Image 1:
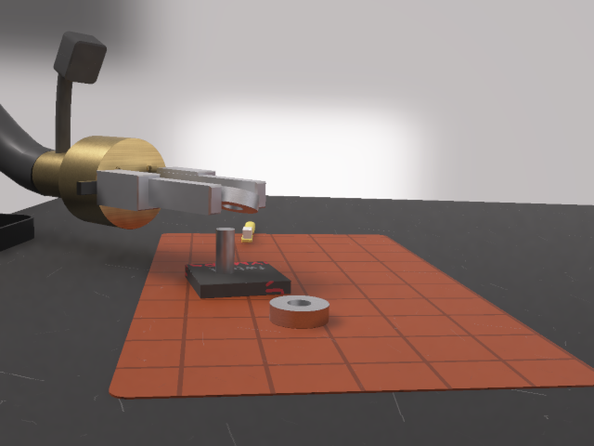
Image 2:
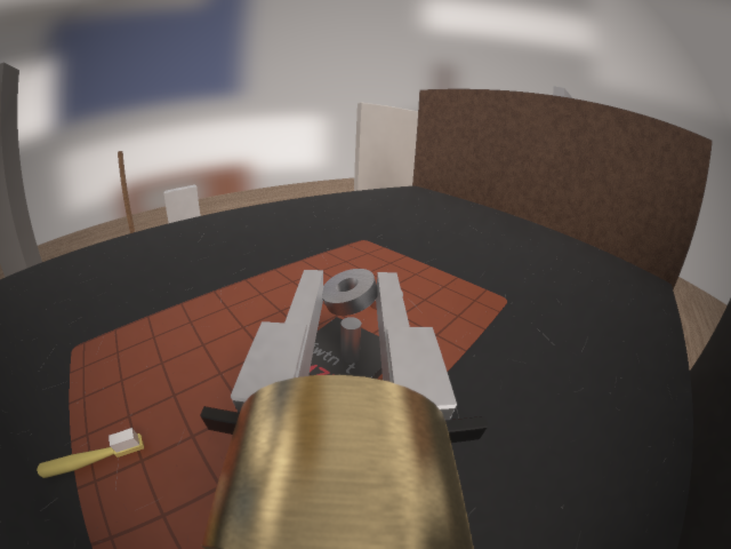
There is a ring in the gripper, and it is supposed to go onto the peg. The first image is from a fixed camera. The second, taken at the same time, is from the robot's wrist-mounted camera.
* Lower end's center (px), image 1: (232, 207)
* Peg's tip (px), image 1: (225, 229)
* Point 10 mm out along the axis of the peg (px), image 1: (225, 216)
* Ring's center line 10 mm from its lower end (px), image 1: (235, 194)
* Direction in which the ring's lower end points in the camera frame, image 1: [-0.17, 0.97, -0.16]
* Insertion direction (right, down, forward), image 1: [-0.03, 0.99, 0.15]
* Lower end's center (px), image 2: (352, 297)
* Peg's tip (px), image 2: (351, 323)
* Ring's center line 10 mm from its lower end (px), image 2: (347, 286)
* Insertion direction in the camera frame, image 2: [-0.05, 0.88, 0.47]
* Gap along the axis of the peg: 17.8 mm
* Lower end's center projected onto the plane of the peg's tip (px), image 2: (351, 317)
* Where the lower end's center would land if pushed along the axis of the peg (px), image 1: (232, 230)
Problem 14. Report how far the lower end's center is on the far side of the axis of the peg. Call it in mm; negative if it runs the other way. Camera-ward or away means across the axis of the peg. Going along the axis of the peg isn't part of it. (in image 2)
7.3
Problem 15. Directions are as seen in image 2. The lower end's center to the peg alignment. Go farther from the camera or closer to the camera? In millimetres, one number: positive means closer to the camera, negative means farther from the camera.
7.3
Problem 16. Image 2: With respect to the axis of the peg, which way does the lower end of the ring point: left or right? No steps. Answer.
Right
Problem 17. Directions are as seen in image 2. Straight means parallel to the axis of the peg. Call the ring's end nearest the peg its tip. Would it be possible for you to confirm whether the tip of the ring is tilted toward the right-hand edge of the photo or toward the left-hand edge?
It is tilted toward the right-hand edge.
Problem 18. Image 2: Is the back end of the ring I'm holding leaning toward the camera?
Yes.
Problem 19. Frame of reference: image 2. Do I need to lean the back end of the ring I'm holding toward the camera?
No.
